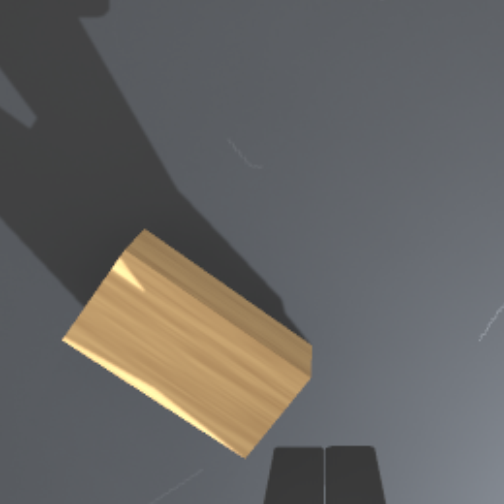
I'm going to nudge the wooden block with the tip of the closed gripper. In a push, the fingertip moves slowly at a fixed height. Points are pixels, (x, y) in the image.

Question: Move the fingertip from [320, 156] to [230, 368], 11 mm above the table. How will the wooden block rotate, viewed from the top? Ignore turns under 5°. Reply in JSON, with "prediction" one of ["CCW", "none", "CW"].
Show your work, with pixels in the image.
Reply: In the image, it goes mostly down.
The center of mass is at [194, 343]. Projected to the push's height, it's at [191, 349].
The push's line passes right of the center of mass.
Pushing down, right of the center of mass, turns it clockwise.
Answer: {"prediction": "CW"}
